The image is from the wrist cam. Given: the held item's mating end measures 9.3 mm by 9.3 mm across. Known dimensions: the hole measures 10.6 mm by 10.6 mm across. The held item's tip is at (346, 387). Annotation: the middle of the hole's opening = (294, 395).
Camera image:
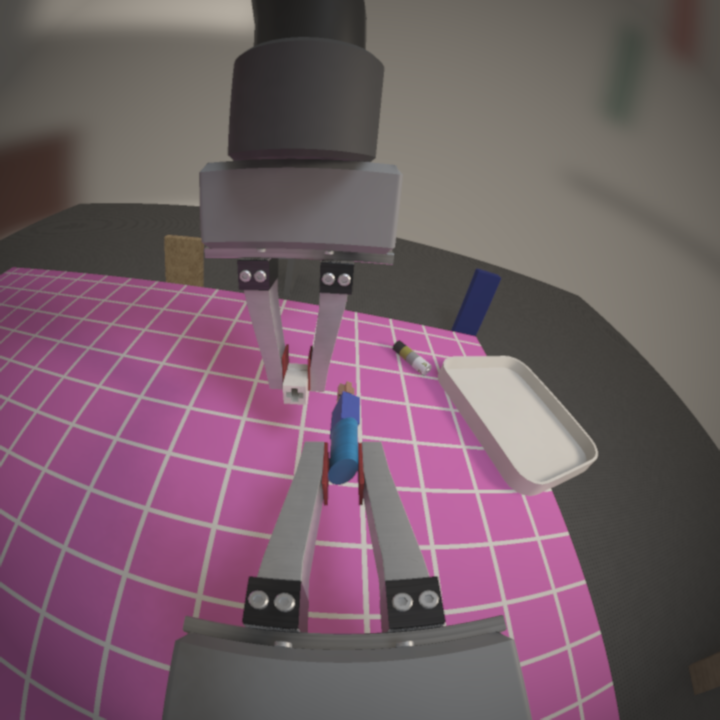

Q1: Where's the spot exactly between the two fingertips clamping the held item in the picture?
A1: (343, 454)
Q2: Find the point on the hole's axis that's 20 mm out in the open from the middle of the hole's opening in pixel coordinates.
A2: (289, 417)
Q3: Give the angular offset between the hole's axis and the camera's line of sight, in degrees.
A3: 39°
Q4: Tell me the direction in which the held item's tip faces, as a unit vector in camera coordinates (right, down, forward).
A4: [-0.01, -0.54, 0.84]
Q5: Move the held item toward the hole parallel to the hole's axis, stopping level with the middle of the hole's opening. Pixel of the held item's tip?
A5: (346, 384)
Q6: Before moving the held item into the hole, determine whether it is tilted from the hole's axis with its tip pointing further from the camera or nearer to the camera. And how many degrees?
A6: nearer, 1°
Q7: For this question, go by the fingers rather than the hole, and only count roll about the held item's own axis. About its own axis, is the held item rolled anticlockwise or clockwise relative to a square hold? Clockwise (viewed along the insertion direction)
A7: clockwise
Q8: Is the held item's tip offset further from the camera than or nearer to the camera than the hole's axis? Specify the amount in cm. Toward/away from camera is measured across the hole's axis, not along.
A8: nearer, 1.2 cm
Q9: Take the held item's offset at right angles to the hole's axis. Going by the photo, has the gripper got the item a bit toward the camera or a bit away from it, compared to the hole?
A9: A bit toward the camera, 12 mm.
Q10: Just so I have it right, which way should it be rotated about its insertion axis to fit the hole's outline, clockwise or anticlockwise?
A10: Anticlockwise
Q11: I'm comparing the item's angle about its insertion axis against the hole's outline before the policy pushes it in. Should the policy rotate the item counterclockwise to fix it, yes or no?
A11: Yes.
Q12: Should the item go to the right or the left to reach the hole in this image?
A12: The left
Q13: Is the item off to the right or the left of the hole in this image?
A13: The right
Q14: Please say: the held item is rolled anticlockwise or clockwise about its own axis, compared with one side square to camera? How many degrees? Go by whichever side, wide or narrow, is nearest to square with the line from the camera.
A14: clockwise, 21°
